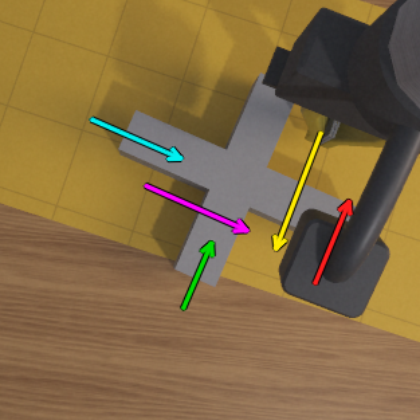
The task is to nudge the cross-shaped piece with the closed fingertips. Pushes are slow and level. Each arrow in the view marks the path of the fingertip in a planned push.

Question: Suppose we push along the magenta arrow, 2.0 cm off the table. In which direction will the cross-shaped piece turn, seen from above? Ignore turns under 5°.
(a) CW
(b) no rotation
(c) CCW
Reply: c

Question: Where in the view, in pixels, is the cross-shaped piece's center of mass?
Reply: (235, 180)

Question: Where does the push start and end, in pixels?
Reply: From (146, 185) to (246, 230)
